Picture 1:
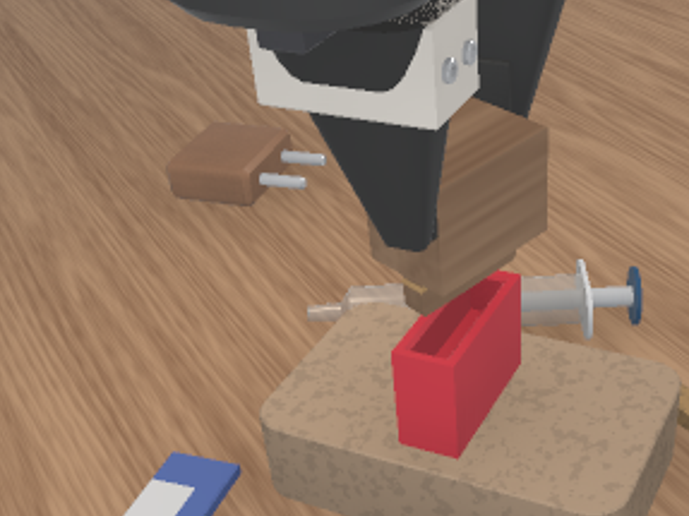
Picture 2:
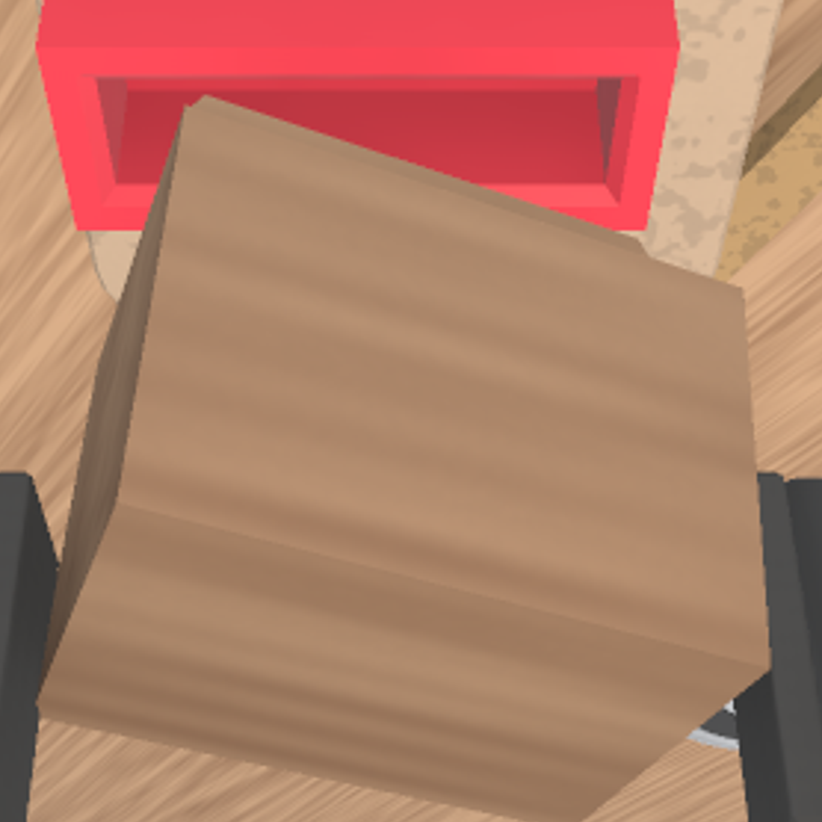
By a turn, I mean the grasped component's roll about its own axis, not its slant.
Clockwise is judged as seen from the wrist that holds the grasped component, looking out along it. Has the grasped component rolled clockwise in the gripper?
yes

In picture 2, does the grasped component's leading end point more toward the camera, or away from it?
away

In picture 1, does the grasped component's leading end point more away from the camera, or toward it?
away

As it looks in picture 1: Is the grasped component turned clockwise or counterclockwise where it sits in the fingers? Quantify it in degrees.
20.6° clockwise

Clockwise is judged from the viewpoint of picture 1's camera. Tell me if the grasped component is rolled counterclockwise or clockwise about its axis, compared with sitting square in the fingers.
clockwise

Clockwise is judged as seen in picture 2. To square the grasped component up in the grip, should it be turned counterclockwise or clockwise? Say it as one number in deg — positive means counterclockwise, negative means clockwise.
20.6
